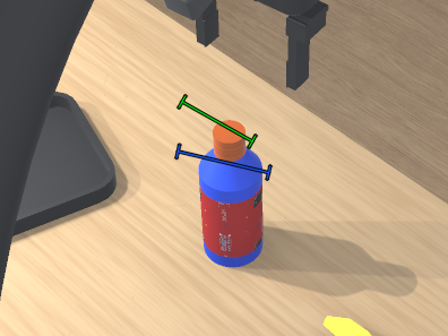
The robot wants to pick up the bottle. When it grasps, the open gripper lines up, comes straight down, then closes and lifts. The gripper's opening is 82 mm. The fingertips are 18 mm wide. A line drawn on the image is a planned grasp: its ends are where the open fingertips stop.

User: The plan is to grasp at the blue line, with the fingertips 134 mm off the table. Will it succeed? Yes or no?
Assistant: No
